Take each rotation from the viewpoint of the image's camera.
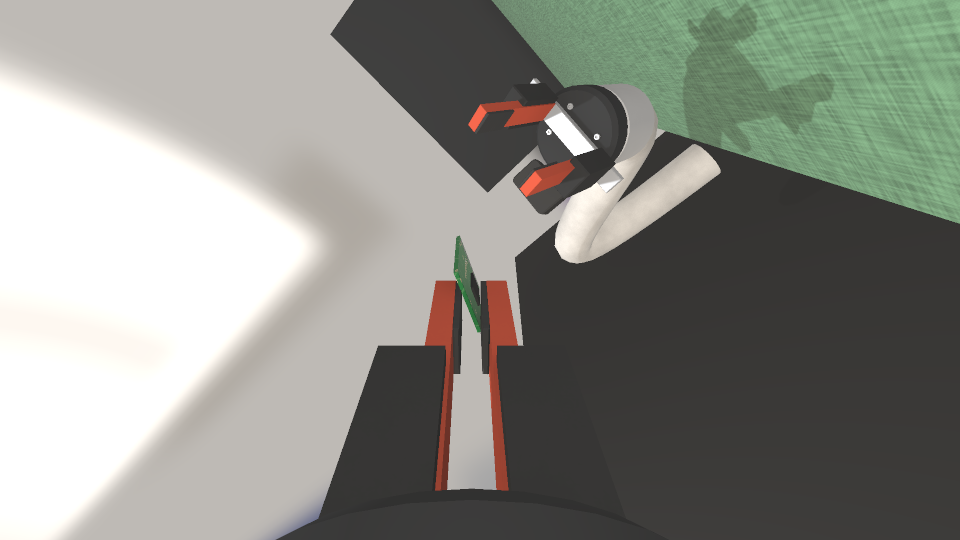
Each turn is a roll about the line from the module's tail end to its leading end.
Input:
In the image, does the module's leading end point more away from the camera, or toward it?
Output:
away
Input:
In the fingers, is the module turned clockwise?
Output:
no
